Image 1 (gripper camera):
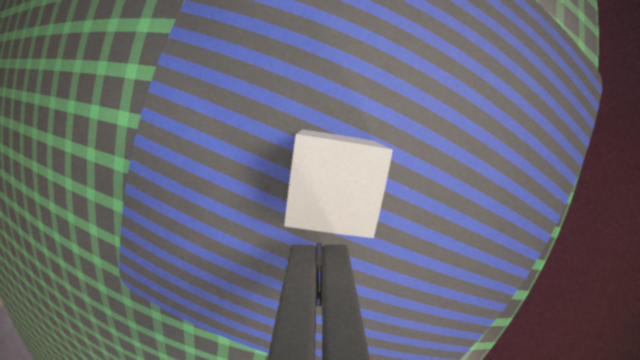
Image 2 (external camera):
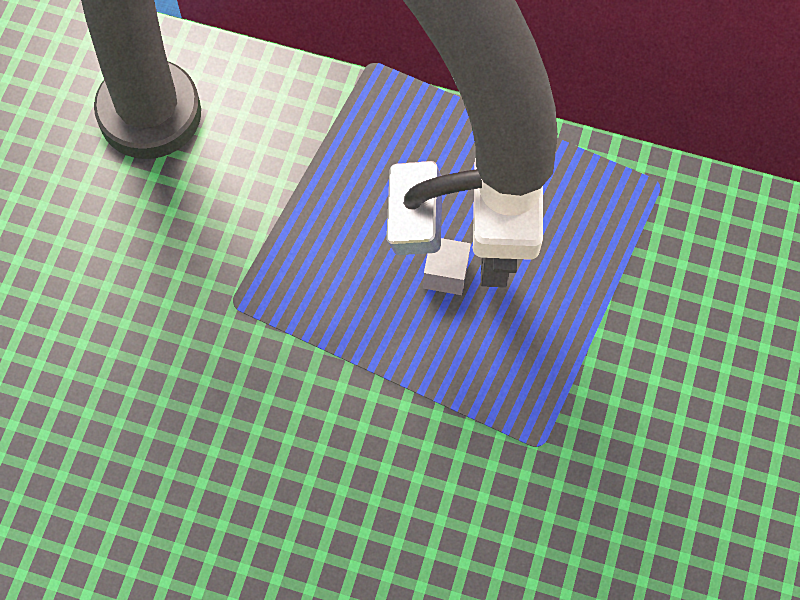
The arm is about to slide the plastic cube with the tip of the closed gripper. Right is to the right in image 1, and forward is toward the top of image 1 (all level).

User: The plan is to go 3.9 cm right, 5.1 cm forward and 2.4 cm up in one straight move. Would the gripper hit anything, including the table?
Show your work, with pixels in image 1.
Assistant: Path of the gripper's tip: (319, 263) to (442, 160)
Height above the table: 1.8 cm to 4.3 cm
After 1.3 cm, a finger hits the plastic cube at (368, 236).
Answer: Yes
